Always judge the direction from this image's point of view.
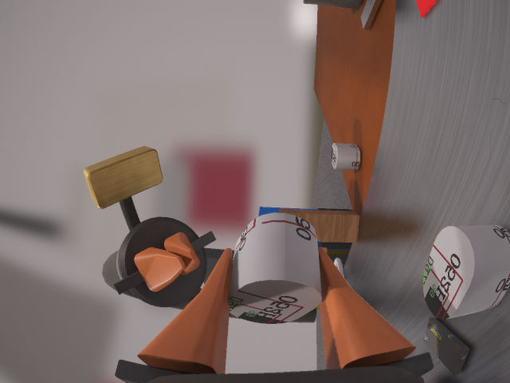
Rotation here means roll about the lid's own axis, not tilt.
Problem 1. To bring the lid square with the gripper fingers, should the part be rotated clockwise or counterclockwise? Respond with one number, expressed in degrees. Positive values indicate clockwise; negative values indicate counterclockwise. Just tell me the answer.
-26
